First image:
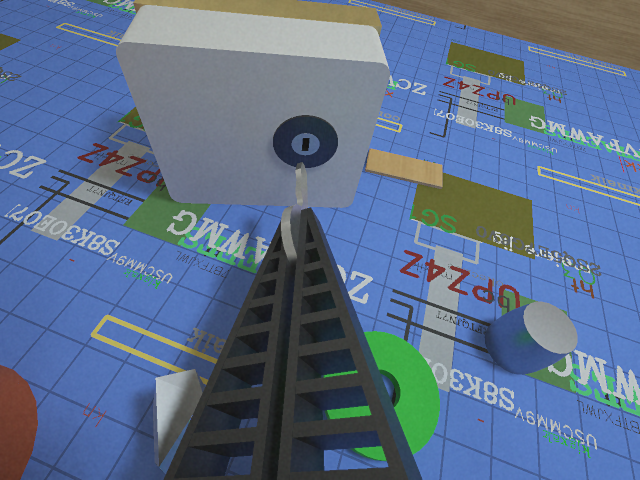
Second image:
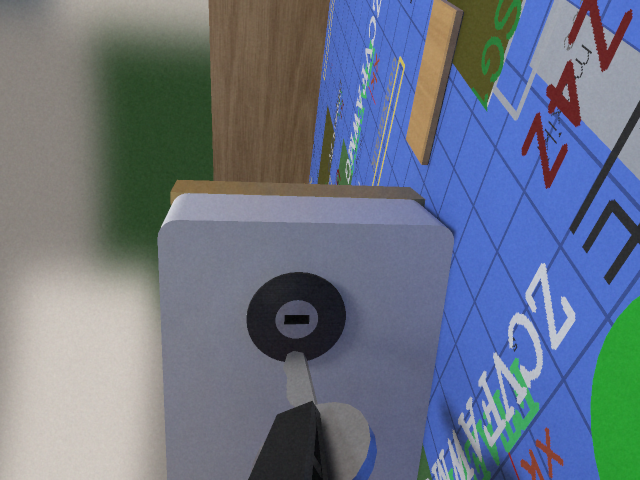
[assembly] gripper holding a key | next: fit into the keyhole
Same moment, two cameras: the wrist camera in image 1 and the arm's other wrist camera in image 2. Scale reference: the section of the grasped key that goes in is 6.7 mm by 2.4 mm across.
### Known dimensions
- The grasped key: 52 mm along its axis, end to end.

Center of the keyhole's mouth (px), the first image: (305, 144)
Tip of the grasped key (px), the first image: (300, 164)
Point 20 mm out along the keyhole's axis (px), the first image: (306, 176)
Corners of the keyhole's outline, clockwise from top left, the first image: (302, 137), (309, 138), (308, 151), (301, 150)
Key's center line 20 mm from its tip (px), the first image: (301, 201)
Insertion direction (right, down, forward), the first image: [-0.05, -0.82, 0.57]
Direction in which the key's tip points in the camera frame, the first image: [-0.04, -0.83, 0.56]
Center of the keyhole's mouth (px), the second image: (296, 319)
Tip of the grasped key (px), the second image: (292, 355)
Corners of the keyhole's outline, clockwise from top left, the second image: (284, 314), (309, 314), (309, 324), (284, 324)
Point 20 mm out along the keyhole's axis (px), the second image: (304, 355)
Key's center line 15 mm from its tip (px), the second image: (299, 388)
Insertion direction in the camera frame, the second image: [-0.13, -0.33, 0.93]
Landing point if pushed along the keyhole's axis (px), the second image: (288, 327)
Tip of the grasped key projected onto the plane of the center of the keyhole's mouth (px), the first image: (300, 139)
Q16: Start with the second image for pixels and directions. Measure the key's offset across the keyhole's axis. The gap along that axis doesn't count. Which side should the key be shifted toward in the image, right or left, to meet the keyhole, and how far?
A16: Right, 3.0 mm
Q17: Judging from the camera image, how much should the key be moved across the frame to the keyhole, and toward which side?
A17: 3.0 mm toward the right
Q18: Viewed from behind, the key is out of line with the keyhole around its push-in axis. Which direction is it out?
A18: Counterclockwise
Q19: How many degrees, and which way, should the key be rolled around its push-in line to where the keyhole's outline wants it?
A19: 29° clockwise.
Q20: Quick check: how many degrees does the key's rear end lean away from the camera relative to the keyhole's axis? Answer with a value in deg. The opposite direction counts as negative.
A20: 0
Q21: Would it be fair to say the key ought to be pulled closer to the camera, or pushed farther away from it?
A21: pulled
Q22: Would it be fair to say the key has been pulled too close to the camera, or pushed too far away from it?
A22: pushed
